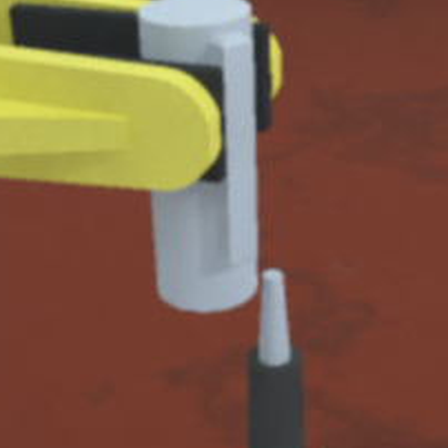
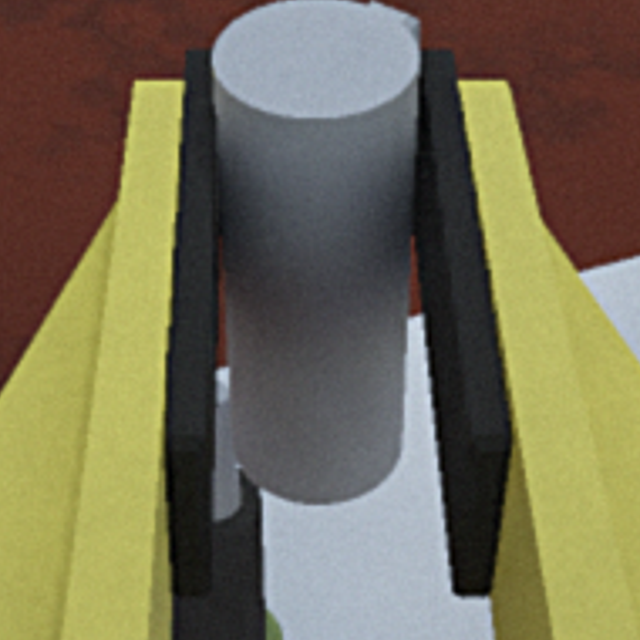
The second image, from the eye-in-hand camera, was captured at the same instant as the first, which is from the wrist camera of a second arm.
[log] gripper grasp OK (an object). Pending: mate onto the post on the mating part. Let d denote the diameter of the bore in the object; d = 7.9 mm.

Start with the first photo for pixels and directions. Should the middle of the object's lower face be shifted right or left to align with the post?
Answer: Right
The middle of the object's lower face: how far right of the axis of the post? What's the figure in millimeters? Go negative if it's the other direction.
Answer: -7.3
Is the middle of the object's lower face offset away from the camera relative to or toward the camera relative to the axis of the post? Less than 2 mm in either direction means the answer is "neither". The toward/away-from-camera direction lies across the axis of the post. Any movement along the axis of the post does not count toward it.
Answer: Toward
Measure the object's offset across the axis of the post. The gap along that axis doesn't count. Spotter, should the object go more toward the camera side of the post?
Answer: No
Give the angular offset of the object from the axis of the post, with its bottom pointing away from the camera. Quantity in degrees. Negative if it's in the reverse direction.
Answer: -1
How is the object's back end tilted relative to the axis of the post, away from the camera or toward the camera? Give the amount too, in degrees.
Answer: 1° away
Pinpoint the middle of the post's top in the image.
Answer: (272, 274)
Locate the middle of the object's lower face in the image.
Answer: (207, 289)
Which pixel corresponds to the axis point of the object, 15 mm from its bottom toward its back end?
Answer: (201, 158)
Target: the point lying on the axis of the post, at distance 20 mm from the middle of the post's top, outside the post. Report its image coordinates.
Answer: (268, 102)
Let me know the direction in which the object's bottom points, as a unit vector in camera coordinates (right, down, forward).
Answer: [0.04, 0.83, 0.56]
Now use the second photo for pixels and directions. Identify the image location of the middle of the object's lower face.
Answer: (317, 441)
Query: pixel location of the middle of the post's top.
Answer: (212, 391)
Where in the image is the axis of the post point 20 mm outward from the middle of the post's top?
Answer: (206, 156)
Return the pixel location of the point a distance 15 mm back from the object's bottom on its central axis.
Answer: (316, 266)
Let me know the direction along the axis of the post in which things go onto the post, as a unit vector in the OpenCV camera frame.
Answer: [0.00, 0.78, 0.63]
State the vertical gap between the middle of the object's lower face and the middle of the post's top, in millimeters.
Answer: 1.0
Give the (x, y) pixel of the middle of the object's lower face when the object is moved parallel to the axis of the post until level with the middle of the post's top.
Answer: (317, 451)
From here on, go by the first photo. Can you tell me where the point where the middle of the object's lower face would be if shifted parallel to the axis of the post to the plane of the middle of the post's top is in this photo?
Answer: (208, 296)
